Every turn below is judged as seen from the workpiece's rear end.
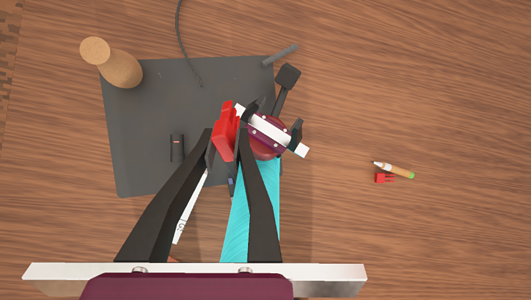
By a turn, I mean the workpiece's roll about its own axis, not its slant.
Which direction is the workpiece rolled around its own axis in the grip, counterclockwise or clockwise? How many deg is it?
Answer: counterclockwise, 19°
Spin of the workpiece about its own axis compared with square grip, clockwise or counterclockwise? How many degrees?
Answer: counterclockwise, 19°
